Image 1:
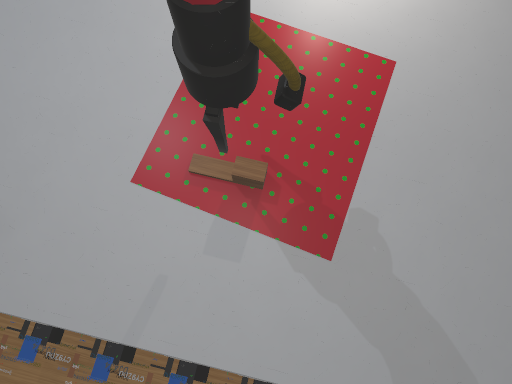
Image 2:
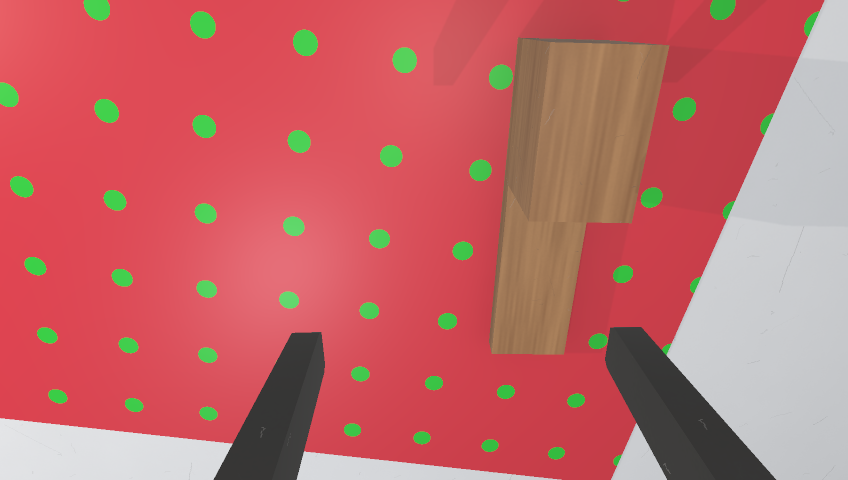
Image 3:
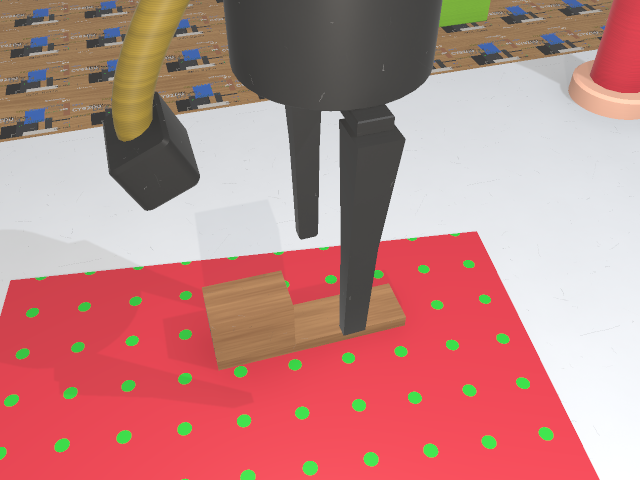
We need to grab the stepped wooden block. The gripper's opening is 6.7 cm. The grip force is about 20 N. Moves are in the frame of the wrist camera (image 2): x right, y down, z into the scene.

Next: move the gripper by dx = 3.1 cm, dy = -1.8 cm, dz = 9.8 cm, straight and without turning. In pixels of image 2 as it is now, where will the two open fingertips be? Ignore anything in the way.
(441, 257) and (595, 255)

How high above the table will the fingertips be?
-0.5 cm

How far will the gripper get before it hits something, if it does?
About 10.0 cm

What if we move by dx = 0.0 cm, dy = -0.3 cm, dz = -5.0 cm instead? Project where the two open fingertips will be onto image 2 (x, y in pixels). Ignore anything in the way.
(246, 404) and (746, 396)

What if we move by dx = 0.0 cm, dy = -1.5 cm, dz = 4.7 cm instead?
(352, 272) and (554, 269)

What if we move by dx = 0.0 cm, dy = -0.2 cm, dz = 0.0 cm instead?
(323, 338) and (607, 333)

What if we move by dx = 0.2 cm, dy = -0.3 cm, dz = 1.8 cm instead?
(344, 321) and (589, 317)
